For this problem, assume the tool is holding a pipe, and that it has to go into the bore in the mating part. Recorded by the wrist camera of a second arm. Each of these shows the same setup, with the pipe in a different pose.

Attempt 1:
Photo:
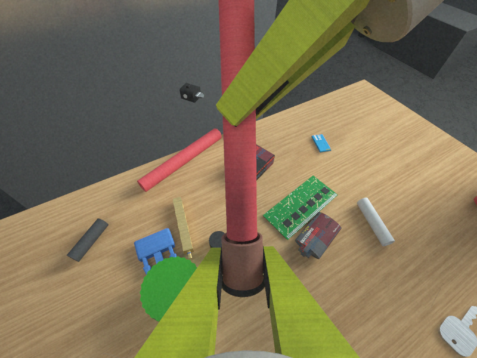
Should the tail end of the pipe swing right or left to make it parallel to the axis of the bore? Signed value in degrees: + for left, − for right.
0

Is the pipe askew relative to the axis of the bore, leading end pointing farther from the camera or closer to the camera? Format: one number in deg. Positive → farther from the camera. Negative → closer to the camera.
0

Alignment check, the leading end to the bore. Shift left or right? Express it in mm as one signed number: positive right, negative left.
0.0

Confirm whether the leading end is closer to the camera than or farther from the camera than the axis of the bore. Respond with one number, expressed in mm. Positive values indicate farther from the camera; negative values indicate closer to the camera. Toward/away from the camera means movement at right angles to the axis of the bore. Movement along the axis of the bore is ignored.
0.0
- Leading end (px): (242, 234)
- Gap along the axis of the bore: 1.0 mm

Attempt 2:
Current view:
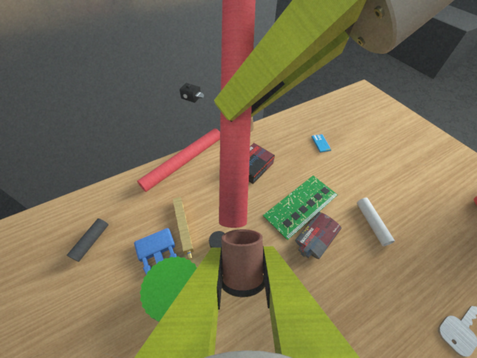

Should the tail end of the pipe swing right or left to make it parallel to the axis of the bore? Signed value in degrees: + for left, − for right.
3

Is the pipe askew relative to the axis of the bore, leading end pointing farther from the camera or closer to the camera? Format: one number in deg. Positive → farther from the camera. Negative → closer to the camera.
1

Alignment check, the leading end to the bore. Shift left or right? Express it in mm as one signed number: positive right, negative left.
5.3

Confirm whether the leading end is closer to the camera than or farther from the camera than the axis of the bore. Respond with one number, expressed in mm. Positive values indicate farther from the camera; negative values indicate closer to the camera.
12.0
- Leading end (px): (232, 222)
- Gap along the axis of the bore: 4.3 mm

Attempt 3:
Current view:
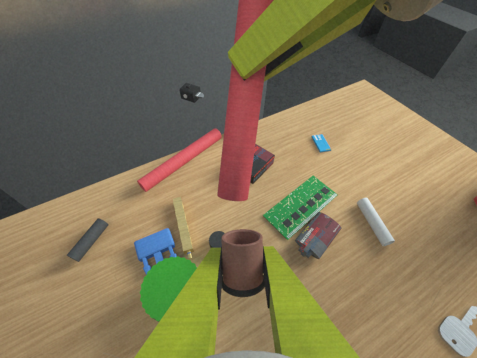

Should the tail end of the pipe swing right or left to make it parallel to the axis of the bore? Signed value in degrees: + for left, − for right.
9

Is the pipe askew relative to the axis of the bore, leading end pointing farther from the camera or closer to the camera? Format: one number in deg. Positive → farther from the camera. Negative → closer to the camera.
2

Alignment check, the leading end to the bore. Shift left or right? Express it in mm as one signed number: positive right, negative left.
4.8

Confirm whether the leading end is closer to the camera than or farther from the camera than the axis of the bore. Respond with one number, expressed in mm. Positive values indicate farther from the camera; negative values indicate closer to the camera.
1.5
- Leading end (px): (232, 196)
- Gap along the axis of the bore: 23.6 mm

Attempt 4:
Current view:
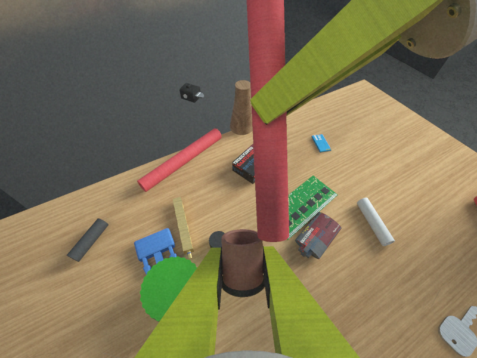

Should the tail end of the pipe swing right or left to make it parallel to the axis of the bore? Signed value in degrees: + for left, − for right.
-2

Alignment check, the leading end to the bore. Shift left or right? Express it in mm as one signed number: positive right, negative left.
-17.7

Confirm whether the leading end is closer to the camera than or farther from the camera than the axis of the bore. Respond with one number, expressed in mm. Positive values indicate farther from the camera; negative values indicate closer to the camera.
-3.8
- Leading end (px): (273, 235)
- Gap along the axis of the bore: 2.2 mm

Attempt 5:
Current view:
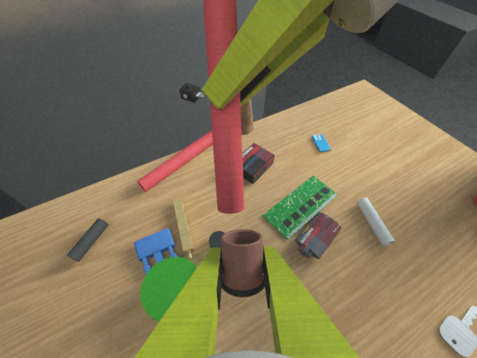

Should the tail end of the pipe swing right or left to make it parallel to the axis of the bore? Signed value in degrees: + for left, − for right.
-1

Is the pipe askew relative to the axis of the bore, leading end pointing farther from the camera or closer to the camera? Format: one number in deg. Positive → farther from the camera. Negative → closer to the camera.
5

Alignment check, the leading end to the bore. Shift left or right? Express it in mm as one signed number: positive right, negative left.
6.3

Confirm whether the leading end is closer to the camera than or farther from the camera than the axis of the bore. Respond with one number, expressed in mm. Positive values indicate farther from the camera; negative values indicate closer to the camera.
20.7
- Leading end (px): (230, 208)
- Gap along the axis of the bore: 10.9 mm

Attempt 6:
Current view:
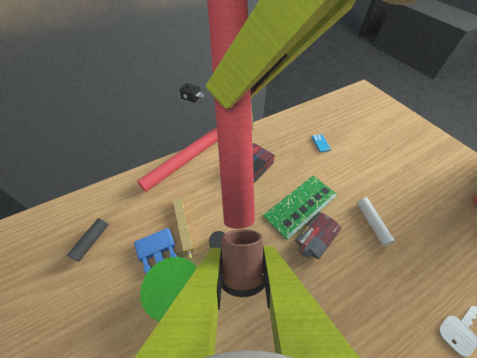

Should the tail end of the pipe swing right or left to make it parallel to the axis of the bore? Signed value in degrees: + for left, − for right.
-1

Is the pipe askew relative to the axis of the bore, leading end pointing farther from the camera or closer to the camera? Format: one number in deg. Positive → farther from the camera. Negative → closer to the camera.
7

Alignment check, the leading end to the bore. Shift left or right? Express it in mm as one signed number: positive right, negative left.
1.3

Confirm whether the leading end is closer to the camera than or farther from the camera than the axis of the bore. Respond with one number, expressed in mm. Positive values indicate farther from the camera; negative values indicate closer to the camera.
-2.4
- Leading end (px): (239, 221)
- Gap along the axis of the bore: 10.3 mm

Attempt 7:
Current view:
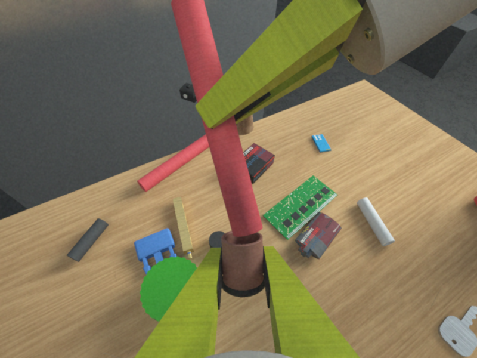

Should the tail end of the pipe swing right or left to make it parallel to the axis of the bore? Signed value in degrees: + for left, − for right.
-13

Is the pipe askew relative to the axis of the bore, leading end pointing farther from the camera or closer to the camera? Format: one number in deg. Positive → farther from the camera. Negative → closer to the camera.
-7

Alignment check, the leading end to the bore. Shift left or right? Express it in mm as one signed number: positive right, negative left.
-3.4

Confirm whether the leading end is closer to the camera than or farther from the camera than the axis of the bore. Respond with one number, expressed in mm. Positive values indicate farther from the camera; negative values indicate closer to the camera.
-1.8
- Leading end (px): (247, 230)
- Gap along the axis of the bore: 4.1 mm

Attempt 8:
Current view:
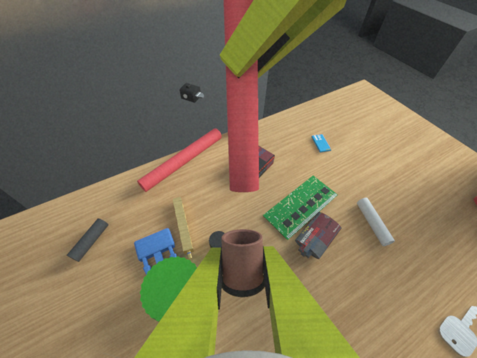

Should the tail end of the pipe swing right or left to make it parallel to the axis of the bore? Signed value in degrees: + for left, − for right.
0

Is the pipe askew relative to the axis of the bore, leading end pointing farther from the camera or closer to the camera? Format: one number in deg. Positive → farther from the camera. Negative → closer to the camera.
0

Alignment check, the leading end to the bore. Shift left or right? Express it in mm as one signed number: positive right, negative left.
-2.0

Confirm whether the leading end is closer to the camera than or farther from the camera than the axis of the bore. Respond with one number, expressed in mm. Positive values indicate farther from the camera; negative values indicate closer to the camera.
9.5
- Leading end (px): (244, 189)
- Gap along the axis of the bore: 26.0 mm
